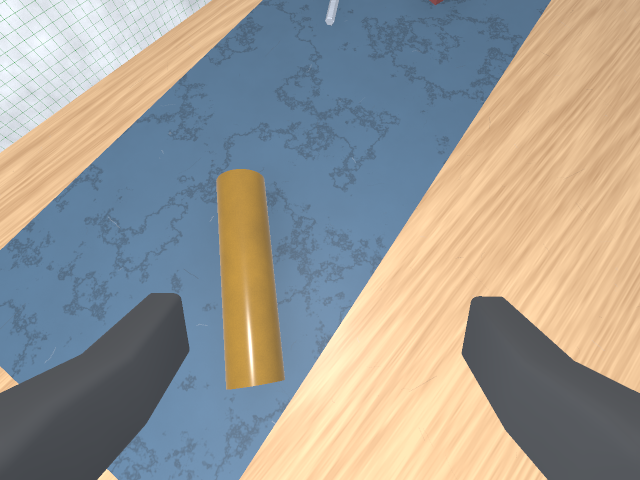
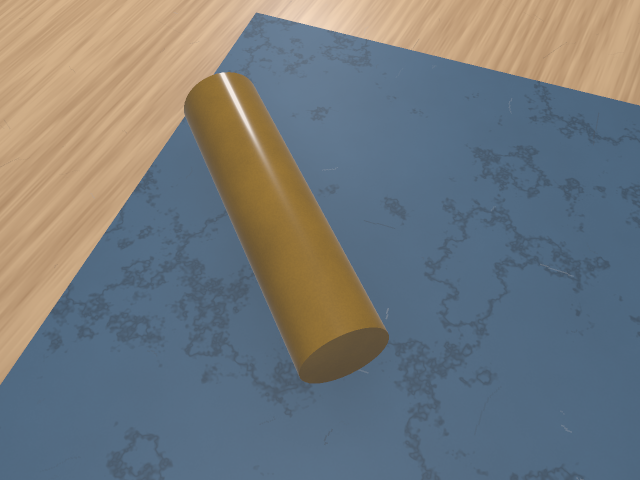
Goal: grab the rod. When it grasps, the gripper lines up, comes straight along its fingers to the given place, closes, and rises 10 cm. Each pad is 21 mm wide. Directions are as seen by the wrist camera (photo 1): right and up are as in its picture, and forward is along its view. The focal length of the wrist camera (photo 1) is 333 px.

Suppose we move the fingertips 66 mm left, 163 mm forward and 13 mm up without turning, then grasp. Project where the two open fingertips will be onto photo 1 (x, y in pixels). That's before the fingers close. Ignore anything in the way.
(186, 254) and (288, 255)

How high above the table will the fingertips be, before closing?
14 mm

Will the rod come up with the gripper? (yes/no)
yes
